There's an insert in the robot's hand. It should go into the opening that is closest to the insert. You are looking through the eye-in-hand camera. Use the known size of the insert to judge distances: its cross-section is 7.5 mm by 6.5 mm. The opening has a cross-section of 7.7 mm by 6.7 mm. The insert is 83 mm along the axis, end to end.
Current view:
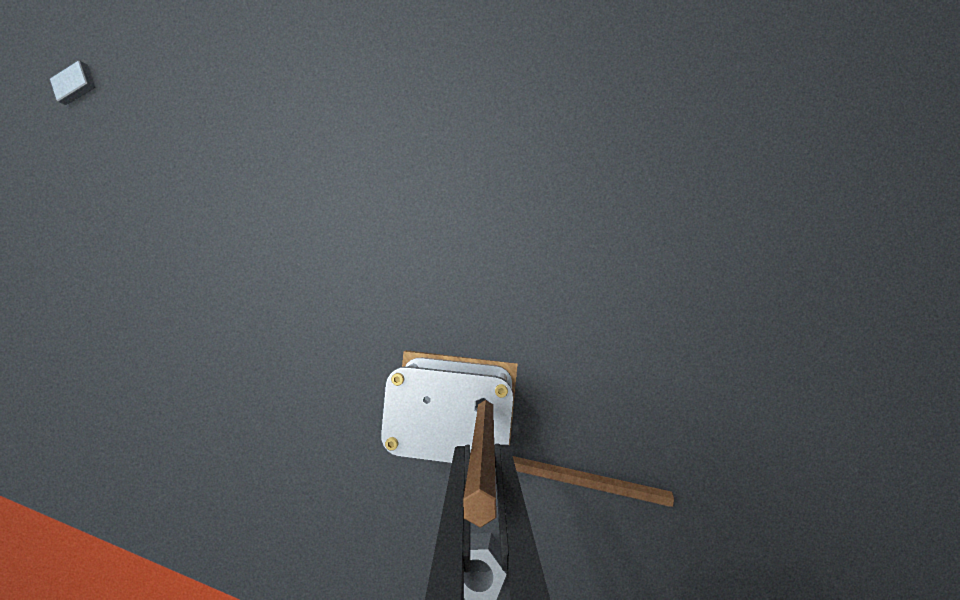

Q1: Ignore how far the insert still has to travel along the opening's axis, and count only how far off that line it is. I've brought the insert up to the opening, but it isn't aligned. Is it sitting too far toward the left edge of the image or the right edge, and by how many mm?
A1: The right edge, 1.6 mm
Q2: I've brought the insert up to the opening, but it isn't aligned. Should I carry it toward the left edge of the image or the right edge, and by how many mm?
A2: The left edge, 1.6 mm
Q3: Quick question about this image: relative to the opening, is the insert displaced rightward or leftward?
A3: It's displaced rightward.
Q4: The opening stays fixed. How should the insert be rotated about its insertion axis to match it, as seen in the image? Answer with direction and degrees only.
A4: clockwise 7 degrees
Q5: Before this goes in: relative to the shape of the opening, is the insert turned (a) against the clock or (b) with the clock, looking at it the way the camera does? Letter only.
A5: a
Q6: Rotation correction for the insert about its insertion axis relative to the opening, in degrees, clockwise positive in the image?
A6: +7
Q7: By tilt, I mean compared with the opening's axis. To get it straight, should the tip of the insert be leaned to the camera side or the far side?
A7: Lean it 4° to the camera side.
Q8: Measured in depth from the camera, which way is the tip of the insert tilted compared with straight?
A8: Away from the camera
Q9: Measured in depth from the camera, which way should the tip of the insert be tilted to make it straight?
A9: Toward the camera
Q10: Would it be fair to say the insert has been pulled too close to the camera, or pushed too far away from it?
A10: pulled
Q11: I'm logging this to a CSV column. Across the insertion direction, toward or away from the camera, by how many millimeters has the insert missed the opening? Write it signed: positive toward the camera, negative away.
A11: 1.8
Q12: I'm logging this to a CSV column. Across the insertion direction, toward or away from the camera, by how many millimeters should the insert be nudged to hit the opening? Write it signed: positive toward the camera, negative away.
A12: -1.8
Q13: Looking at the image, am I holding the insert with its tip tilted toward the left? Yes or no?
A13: Yes
